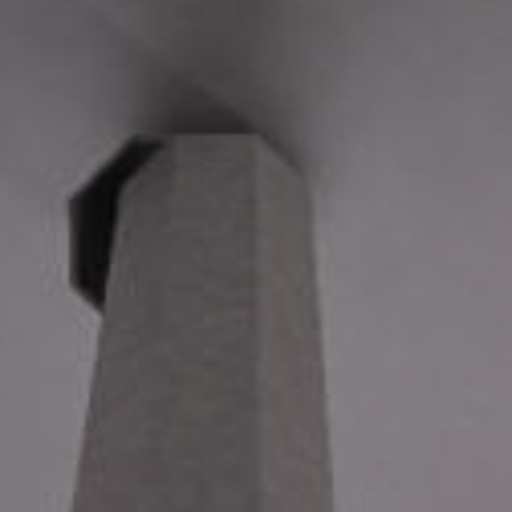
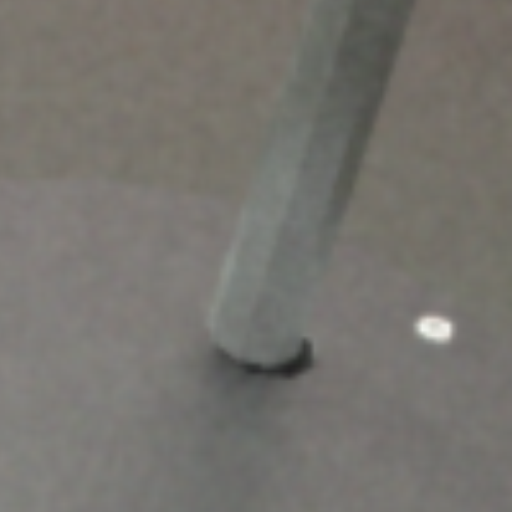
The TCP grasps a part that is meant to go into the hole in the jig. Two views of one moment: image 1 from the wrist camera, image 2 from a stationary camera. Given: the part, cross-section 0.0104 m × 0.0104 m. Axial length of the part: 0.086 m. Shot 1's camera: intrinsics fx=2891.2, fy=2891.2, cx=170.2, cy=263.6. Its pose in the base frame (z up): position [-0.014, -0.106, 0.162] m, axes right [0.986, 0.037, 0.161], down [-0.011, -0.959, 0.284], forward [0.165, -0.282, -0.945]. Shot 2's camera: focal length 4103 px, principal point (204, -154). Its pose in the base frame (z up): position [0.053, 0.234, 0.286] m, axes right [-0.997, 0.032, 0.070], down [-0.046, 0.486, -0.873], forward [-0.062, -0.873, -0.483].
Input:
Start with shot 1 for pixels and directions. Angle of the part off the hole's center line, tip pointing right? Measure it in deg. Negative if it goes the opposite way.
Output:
+1
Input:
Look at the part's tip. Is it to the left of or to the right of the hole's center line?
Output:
right
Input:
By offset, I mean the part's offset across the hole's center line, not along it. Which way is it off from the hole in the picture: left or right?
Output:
Right
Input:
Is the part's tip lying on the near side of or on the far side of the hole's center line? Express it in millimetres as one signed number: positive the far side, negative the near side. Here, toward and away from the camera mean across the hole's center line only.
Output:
-1.5
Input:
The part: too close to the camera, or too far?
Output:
Too close
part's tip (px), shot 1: (216, 224)
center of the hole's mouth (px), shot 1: (178, 242)
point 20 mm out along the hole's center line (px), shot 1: (175, 356)
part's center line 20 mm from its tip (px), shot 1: (211, 338)
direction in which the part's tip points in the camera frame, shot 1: [0.03, -0.29, 0.96]
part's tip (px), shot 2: (252, 336)
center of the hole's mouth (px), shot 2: (265, 343)
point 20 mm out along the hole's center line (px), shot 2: (309, 201)
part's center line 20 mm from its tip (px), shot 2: (298, 194)
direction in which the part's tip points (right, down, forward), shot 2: [-0.25, 0.85, 0.45]
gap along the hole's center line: 1.7 mm
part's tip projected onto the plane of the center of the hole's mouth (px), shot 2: (248, 348)
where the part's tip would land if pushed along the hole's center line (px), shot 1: (216, 216)
